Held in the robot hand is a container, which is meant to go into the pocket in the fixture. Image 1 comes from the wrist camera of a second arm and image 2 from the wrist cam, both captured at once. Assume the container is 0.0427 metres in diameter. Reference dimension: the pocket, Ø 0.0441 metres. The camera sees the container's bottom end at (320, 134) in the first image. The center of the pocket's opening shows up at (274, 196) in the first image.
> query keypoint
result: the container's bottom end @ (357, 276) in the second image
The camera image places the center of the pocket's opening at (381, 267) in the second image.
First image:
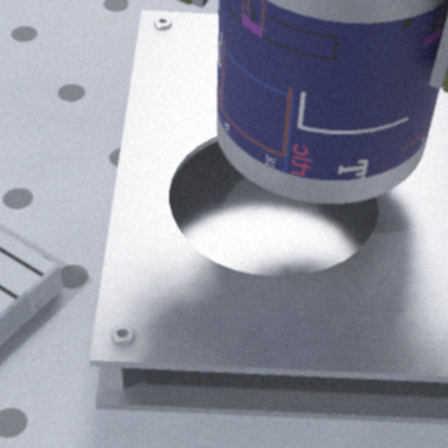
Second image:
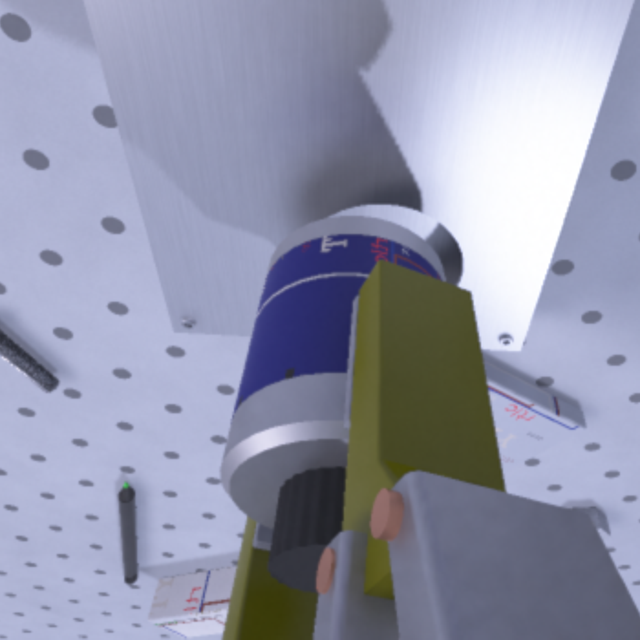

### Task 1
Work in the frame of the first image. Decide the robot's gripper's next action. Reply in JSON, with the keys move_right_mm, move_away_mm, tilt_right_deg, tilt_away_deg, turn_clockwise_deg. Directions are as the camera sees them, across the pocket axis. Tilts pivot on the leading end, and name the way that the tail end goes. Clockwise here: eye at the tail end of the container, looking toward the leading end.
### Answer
{"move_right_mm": -8.1, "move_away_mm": -6.7, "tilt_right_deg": 0, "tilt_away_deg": 1, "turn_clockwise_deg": 0}
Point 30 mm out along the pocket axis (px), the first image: (284, 80)
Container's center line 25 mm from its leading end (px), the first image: (333, 32)
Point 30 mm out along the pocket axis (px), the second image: (377, 360)
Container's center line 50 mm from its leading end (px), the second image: (341, 477)
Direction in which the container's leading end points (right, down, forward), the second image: [0.00, -0.64, 0.77]
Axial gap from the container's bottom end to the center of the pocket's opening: 12.0 mm
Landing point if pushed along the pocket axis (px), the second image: (360, 243)
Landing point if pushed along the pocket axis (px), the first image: (314, 177)
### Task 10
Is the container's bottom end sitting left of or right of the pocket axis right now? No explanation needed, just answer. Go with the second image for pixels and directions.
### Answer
Left
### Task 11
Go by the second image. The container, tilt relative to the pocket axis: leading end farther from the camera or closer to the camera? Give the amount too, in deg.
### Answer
Farther, 0.3°
